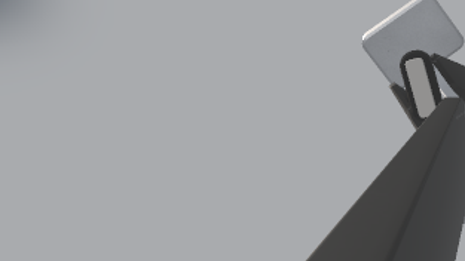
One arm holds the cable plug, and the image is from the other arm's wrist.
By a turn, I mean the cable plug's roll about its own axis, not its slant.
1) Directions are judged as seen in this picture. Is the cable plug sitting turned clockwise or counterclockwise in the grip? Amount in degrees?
clockwise, 22 degrees
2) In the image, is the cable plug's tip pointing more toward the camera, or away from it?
toward
